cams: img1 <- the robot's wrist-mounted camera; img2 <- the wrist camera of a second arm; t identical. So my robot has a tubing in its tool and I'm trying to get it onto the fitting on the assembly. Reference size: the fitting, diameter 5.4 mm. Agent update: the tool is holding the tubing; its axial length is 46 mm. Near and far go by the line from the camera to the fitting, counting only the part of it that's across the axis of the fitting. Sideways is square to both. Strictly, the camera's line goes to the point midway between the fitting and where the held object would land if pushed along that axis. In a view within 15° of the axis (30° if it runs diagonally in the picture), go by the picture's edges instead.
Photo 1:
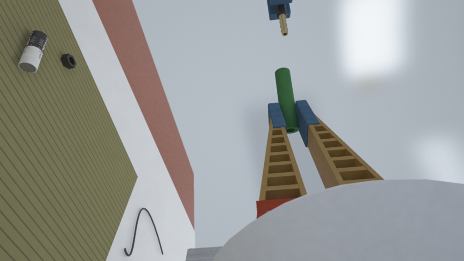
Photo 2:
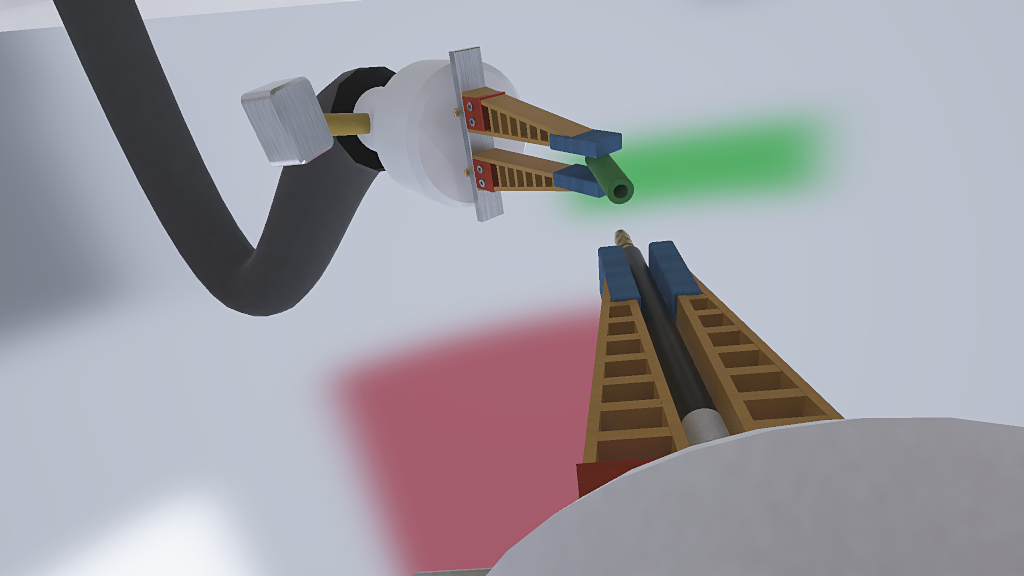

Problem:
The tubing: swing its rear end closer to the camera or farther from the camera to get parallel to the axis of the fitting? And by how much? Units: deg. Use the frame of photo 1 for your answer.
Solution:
Farther, 4 degrees
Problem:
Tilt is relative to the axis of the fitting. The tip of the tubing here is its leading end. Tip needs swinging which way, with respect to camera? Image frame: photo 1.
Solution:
Toward the camera.
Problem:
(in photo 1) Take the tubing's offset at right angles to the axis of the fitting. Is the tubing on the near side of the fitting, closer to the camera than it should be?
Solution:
No
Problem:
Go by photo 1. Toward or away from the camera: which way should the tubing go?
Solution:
Toward the camera
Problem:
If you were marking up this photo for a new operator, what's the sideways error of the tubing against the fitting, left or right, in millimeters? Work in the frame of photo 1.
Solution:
Left, 6.2 mm
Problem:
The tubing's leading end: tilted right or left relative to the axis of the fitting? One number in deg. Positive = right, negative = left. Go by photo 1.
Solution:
0
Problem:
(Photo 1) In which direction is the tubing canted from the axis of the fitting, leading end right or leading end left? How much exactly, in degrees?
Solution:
0 degrees
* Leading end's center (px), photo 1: x=282, y=72
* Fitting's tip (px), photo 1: x=285, y=34
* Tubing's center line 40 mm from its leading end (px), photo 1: x=289, y=122
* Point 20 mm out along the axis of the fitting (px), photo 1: x=288, y=56
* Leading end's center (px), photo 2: x=620, y=191
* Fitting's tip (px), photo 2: x=620, y=235
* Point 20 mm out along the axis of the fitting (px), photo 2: x=611, y=213
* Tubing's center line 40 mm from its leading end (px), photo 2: x=598, y=161
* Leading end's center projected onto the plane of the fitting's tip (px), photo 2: x=635, y=219
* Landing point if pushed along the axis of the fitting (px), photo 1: x=277, y=39
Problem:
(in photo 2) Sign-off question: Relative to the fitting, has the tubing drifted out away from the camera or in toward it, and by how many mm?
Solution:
In toward the camera, 3.0 mm
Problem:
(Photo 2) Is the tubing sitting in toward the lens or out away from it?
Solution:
in
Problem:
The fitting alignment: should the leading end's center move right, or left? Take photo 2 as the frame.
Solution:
Left
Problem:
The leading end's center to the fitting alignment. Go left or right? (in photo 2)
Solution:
Left
